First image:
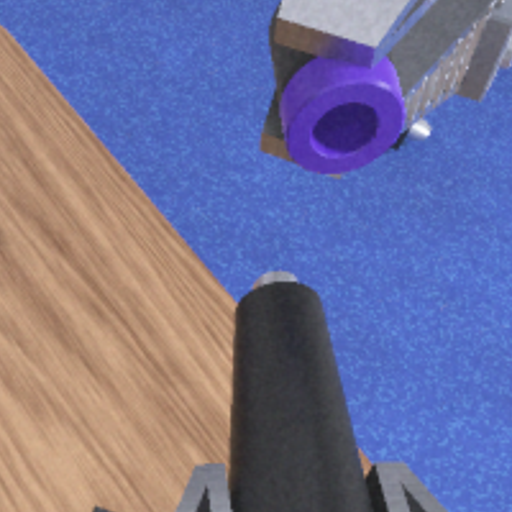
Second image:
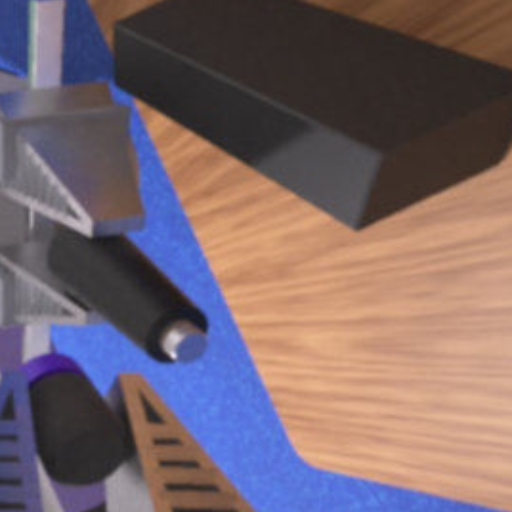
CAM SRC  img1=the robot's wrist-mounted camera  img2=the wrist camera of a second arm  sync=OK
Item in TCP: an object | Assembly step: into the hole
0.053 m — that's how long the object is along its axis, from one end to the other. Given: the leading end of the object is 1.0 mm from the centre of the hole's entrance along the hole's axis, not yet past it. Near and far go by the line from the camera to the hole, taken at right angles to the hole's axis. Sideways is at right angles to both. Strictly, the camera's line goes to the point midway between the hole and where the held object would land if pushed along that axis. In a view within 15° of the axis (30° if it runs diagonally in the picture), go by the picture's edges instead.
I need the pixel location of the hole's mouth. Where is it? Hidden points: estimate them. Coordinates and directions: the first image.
x=344, y=131

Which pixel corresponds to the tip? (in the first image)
x=275, y=286

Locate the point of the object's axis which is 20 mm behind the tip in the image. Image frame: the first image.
x=285, y=384

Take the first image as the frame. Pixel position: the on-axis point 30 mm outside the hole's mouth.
x=381, y=309

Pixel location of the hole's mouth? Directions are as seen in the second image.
x=46, y=385

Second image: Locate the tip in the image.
x=191, y=348

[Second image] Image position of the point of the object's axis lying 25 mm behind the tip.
x=132, y=295

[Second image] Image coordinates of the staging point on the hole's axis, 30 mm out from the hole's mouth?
x=8, y=321

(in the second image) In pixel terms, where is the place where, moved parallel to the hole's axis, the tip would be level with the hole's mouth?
x=193, y=351

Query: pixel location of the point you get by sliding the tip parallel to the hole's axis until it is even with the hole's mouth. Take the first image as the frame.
x=274, y=281

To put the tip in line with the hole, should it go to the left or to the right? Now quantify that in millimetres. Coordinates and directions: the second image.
26.1 mm left

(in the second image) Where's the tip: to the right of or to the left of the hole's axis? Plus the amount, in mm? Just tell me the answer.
26.1 mm right

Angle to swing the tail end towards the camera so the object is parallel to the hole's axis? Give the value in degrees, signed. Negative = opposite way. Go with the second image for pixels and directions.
-4

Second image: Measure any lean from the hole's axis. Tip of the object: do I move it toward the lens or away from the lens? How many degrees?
Toward the lens, 4°

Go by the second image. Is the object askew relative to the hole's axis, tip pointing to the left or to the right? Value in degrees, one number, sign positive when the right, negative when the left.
+1

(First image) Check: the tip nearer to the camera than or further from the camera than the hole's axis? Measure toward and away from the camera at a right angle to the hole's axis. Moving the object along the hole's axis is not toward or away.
further

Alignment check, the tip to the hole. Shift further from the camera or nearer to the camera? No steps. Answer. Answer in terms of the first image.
nearer
